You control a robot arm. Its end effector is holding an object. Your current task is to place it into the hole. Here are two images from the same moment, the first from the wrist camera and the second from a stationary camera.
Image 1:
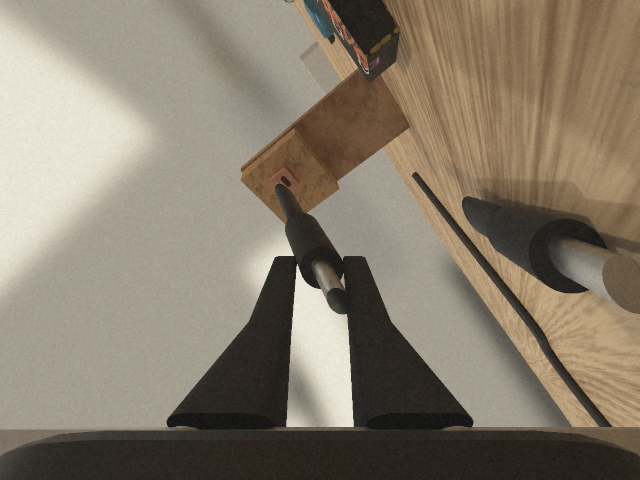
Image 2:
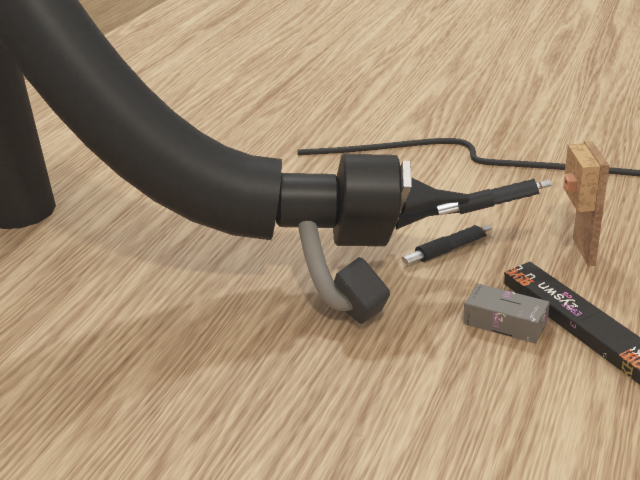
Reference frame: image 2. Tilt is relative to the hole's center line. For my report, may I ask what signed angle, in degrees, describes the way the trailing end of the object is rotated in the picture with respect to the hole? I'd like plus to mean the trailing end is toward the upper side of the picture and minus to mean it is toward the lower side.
-10°
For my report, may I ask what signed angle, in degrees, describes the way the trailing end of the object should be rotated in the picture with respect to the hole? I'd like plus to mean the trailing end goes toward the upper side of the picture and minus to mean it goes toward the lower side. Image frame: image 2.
+10°
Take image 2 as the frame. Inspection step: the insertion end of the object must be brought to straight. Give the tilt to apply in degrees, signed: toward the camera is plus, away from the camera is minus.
-7°
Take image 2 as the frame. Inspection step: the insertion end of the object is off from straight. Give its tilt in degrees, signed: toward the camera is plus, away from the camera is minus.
7°
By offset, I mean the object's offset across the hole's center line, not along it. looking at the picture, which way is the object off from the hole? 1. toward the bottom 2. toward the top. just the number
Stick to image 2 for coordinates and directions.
2
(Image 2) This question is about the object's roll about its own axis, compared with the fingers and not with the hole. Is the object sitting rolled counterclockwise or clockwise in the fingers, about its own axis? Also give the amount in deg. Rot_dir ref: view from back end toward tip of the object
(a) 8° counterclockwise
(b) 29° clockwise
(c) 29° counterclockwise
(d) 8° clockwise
c
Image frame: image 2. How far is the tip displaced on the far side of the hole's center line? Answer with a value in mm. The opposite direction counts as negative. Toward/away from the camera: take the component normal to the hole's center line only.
-1
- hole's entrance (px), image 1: (286, 181)
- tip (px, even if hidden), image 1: (283, 192)
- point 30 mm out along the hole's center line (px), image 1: (286, 209)
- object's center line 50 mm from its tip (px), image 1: (306, 237)
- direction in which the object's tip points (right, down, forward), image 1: [-0.26, -0.44, 0.86]
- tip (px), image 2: (550, 182)
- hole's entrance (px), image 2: (566, 182)
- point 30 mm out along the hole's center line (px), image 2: (526, 185)
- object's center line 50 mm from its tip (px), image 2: (485, 199)
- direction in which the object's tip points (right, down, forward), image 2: [0.97, -0.24, -0.10]
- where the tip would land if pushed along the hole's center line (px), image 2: (566, 181)
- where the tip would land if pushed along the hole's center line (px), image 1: (283, 182)
